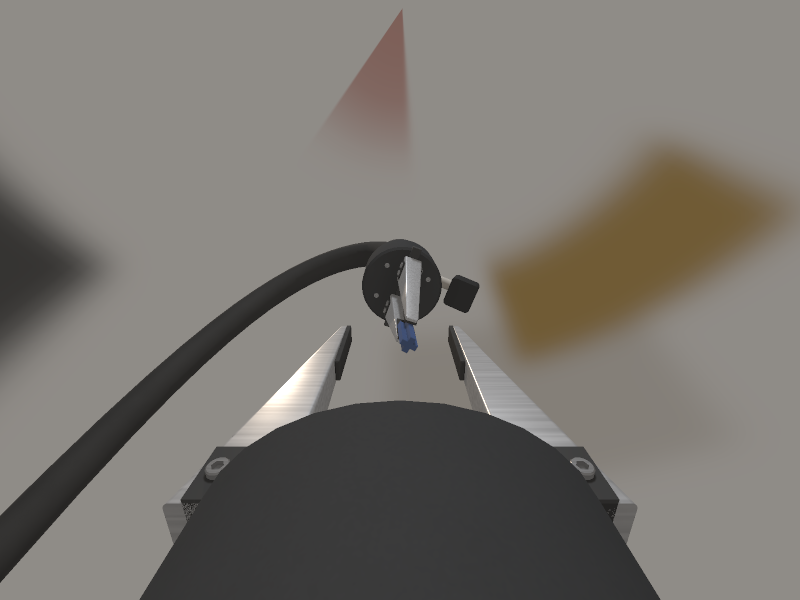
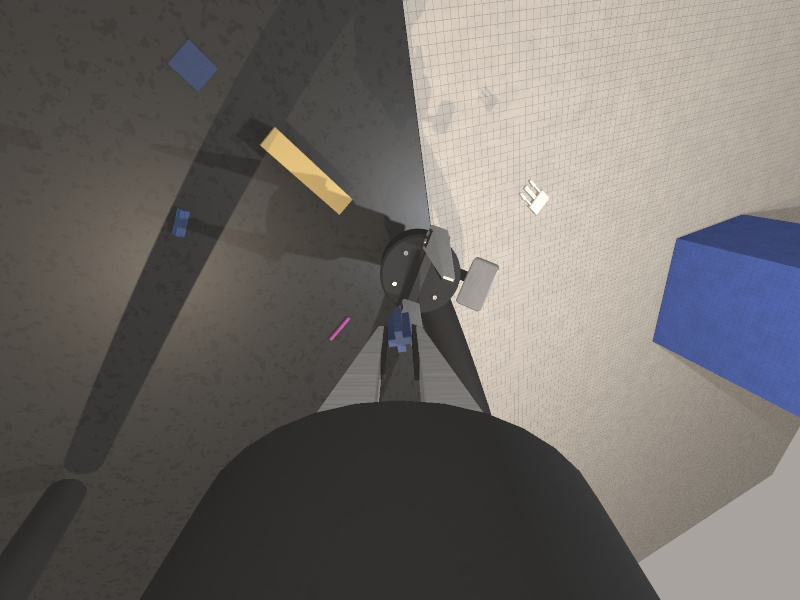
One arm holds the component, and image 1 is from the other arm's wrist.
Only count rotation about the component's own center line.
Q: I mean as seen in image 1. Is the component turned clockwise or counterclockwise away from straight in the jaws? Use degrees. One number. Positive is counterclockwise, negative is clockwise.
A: -11
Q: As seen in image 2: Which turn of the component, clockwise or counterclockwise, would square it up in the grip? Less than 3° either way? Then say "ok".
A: Clockwise
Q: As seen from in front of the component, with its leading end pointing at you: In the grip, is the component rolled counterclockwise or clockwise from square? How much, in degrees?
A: 11° clockwise
